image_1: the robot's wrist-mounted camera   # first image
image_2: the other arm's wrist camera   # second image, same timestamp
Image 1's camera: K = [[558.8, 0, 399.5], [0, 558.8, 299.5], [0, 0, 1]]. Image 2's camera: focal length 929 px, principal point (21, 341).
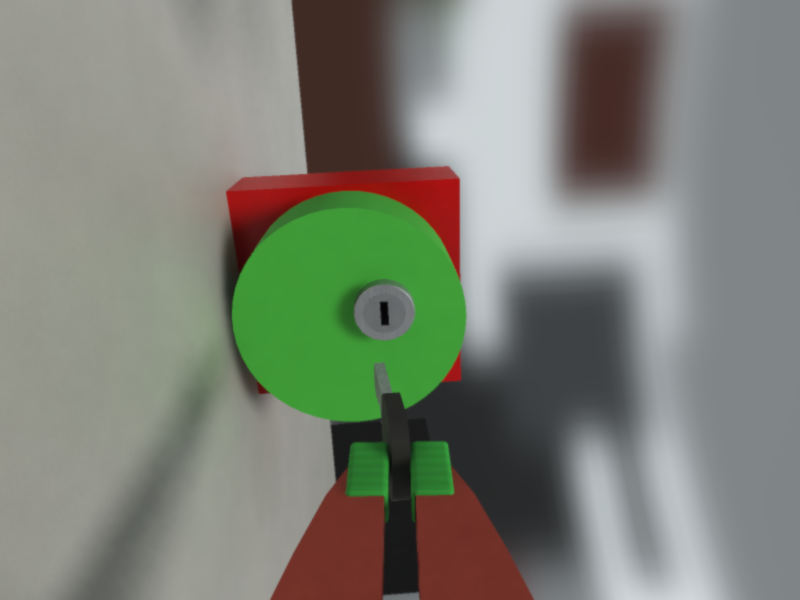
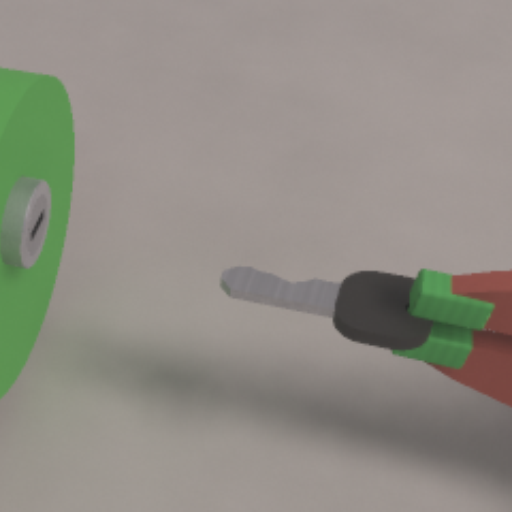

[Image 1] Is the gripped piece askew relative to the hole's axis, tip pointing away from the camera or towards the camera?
away
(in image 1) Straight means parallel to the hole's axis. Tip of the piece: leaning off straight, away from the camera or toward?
Away
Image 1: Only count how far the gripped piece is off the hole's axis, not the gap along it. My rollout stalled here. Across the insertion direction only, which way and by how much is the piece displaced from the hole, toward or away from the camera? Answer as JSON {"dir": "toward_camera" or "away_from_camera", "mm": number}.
{"dir": "toward_camera", "mm": 2.0}
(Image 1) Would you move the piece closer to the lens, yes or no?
No
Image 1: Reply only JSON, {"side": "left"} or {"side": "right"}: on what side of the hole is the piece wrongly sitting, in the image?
{"side": "left"}
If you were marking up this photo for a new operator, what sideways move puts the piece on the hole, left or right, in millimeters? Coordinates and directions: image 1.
Right, 2.8 mm
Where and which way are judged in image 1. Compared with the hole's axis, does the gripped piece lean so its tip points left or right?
left
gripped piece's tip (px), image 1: (378, 373)
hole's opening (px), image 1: (384, 313)
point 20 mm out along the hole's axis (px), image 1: (386, 338)
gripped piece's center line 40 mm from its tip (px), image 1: (398, 457)
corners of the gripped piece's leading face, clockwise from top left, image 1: (373, 369), (383, 368), (383, 377), (374, 378)
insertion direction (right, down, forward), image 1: [-0.05, -0.37, 0.93]
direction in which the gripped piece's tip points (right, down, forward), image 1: [-0.13, -0.31, 0.94]
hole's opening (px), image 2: (37, 225)
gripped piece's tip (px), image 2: (222, 278)
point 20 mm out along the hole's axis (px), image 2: (118, 241)
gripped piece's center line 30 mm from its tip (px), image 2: (358, 304)
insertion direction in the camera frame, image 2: [-0.94, -0.22, 0.25]
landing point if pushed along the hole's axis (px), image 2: (35, 239)
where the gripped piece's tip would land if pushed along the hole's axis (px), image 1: (376, 308)
